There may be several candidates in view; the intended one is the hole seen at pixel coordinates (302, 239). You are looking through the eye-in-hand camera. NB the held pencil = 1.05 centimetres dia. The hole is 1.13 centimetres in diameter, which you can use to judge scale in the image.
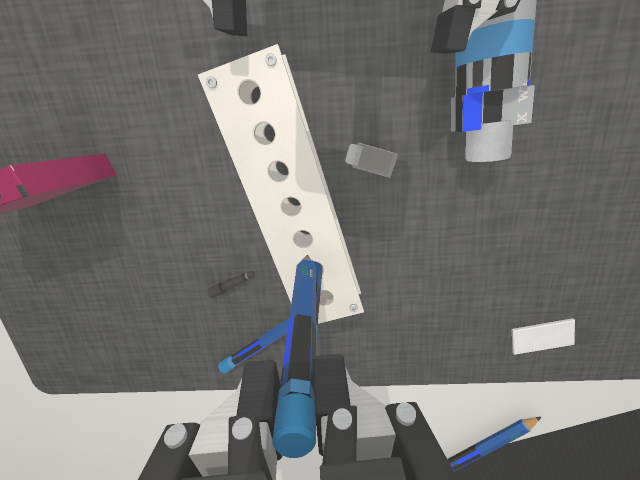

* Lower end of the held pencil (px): [307, 255]
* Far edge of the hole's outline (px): [300, 248]
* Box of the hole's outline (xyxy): [293, 231, 312, 248]
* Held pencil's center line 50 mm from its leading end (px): [303, 303]
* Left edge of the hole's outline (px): [293, 237]
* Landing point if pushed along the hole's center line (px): [308, 250]
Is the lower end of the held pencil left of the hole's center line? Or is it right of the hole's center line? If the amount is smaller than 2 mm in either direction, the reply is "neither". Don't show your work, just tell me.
Right
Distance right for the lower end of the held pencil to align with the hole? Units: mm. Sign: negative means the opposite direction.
-5
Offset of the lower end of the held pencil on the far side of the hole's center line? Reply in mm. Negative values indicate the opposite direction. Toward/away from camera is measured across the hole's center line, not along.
6
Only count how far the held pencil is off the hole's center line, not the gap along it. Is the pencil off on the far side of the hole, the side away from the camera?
Yes
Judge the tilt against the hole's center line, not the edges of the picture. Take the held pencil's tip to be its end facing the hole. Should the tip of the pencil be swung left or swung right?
It should be swung right.
